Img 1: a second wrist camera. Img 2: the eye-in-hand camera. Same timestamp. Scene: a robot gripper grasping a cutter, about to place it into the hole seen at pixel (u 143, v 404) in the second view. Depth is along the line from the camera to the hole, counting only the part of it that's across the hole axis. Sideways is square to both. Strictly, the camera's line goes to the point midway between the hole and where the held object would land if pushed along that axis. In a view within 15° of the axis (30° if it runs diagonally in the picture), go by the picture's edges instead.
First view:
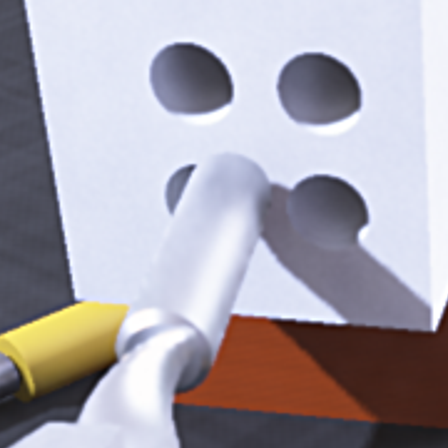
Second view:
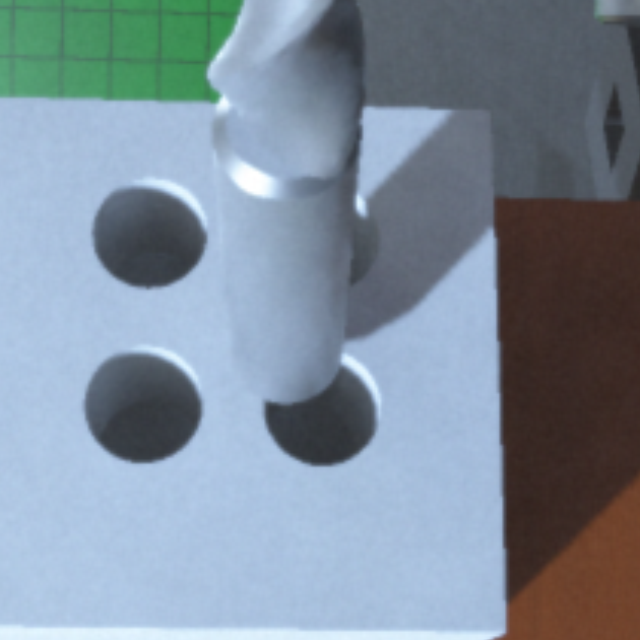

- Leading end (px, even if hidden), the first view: (232, 187)
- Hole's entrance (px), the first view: (191, 83)
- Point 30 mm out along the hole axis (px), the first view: (102, 203)
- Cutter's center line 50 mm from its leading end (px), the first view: (144, 401)
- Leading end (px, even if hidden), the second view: (285, 352)
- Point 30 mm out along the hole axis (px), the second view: (133, 315)
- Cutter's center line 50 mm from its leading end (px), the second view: (287, 55)
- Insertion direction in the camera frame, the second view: [-0.06, 0.32, 0.95]
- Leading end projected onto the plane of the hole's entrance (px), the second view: (284, 357)
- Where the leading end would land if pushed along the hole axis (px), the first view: (237, 180)
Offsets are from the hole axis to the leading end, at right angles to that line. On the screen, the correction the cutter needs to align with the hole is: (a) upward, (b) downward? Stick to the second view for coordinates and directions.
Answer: (b) downward
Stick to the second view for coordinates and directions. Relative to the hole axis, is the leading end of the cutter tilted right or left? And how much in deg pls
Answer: Right, 3°
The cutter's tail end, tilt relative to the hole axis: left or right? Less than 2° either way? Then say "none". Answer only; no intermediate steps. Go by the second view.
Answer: Left
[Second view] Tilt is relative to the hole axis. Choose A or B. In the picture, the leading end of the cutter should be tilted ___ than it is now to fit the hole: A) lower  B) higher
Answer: B
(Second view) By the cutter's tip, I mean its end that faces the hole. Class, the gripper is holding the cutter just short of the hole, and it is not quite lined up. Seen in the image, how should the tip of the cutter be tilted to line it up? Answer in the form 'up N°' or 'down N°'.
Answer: up 7°
